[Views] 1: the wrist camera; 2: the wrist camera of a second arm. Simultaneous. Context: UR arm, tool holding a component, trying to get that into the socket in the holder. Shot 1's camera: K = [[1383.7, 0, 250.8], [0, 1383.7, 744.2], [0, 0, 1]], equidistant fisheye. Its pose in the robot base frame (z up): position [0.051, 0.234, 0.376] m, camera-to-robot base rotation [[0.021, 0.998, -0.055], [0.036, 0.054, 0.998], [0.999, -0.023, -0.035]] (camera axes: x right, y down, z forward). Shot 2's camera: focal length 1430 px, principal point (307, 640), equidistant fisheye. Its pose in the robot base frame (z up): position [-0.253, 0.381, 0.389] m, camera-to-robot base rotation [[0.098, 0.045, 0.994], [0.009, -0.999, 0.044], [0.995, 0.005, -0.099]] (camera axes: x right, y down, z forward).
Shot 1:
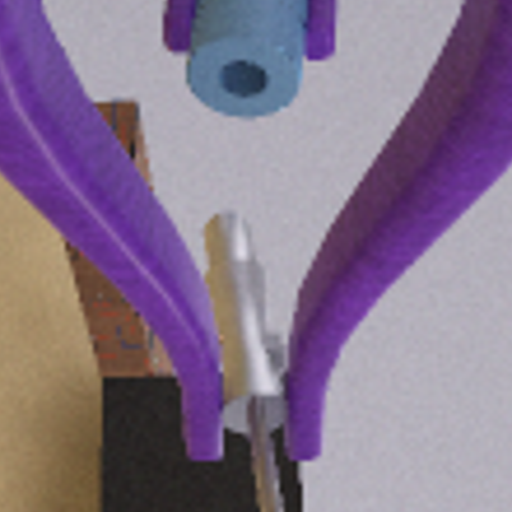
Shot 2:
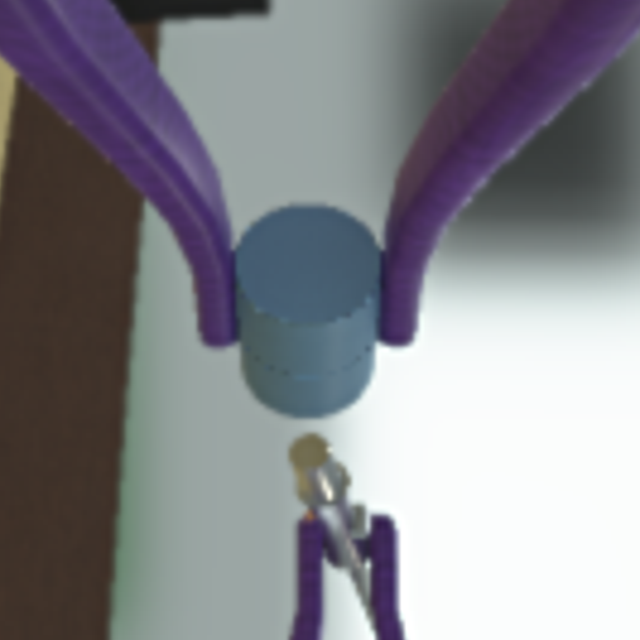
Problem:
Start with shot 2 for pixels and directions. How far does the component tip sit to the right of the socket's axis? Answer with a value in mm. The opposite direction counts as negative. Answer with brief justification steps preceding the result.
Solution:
Leading end at (309, 451), socket at (307, 362)
Gap along the axis ≈ 30.7 mm
Pushed straight in, it lands at (309, 349)
Its miss has a component of 1.4 px right
Scale that way ≈ 7.35 px/mm
Offset = 1.4 / 7.35 = 0.2 mm
So: 0.2
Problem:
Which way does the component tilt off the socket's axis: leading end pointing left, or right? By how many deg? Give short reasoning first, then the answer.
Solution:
Leading end at (309, 451)
50 mm back along its center line: (363, 582)
If it were straight, that would be at (308, 573)
The difference has a component of 54.8 px right
At about 5.34 px/mm, that's 54.8 / 5.34 = 10.3 mm
Its rear end leans asin(10.3 / 50) = 12° that way, so its leading end points left
So: Left, 12°
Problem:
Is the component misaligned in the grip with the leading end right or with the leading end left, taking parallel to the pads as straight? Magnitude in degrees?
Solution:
Left, 7°
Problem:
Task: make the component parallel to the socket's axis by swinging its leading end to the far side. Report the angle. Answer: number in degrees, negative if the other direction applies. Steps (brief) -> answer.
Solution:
Leading end at (309, 451)
50 mm back along its center line: (363, 582)
If it were straight, that would be at (308, 573)
The difference has a component of 10.9 px to the near side
At about 4.95 px/mm, that's 10.9 / 4.95 = 2.2 mm
Its rear end leans asin(2.2 / 50) = 3° that way, so its leading end points to the far side
So: -3
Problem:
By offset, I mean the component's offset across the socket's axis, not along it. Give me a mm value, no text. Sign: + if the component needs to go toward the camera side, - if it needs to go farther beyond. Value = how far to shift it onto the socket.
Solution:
2.0
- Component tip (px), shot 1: (226, 227)
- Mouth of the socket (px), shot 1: (242, 79)
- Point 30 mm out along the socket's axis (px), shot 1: (225, 215)
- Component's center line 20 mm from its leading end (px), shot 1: (242, 330)
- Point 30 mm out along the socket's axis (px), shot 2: (307, 461)
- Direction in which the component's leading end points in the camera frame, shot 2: [-0.21, -0.37, -0.91]
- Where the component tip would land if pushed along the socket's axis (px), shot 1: (244, 88)
